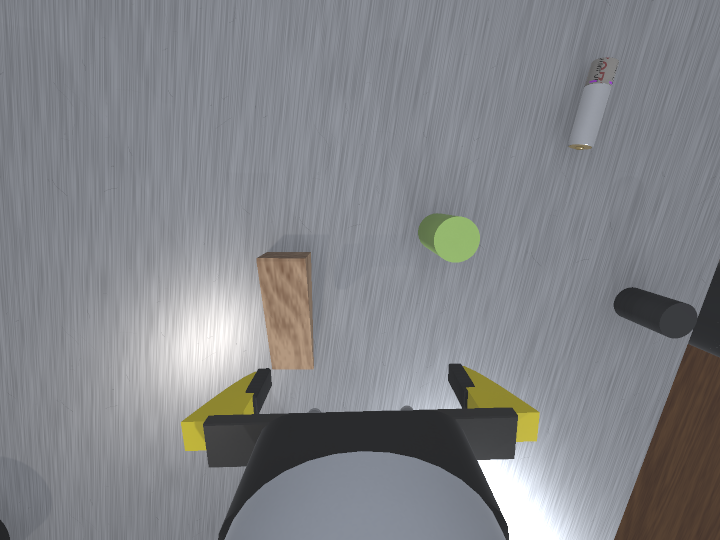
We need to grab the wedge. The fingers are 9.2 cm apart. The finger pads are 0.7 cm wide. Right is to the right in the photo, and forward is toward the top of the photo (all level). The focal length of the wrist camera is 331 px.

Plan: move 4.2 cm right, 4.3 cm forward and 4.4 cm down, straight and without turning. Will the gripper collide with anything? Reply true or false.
false
